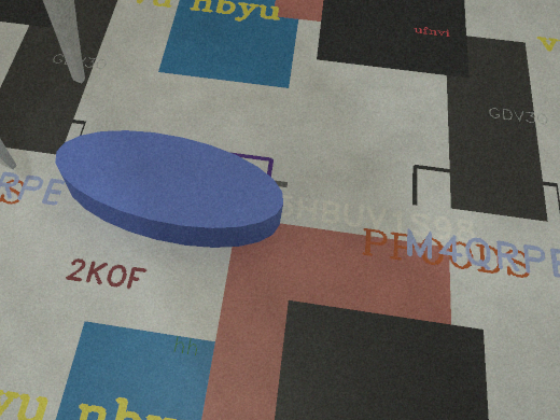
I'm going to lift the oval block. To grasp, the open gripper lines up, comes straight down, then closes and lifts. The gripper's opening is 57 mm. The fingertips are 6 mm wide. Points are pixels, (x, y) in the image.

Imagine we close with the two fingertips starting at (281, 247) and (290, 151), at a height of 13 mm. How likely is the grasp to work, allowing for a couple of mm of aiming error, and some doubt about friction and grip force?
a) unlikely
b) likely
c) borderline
a
